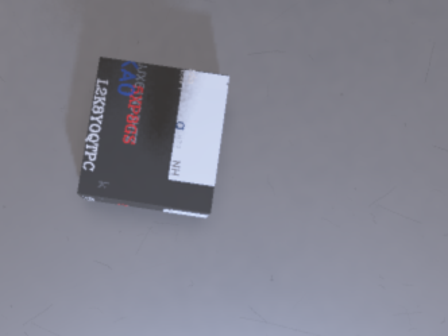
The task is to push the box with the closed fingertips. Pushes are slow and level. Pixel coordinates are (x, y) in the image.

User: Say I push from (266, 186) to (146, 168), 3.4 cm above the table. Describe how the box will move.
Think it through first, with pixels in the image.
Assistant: In the image, it goes mostly left.
The center of mass is at (154, 139).
The push's line passes below the center of mass.
Pushing left, below the center of mass, turns it clockwise.
Answer: It slides, and turns clockwise by about 30° (seen from above).
